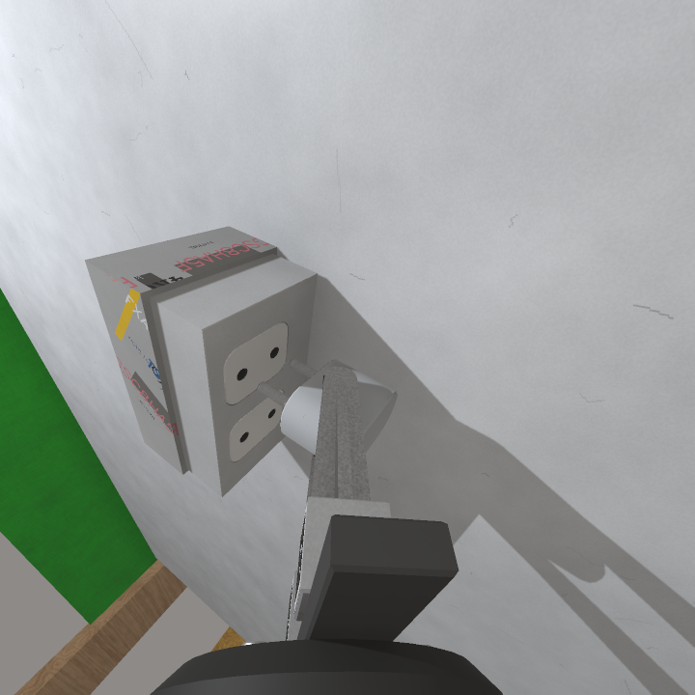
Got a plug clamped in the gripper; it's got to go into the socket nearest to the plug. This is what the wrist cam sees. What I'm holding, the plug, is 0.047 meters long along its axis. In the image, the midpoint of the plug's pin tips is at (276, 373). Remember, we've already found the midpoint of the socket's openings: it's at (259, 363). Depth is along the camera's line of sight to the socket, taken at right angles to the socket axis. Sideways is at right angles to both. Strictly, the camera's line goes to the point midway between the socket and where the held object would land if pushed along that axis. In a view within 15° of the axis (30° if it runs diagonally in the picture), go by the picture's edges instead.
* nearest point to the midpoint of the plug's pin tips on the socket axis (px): (276, 373)

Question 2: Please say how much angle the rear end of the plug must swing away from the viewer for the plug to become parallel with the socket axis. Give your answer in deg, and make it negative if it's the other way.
0.0

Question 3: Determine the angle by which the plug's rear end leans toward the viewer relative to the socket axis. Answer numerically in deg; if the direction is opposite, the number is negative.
0.0

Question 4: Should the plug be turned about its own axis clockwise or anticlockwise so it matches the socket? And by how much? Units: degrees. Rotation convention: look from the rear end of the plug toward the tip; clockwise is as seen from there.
0.0°
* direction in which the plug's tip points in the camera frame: [-0.84, -0.43, 0.34]
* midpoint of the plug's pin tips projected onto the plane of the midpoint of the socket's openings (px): (259, 363)
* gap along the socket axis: 9.7 mm
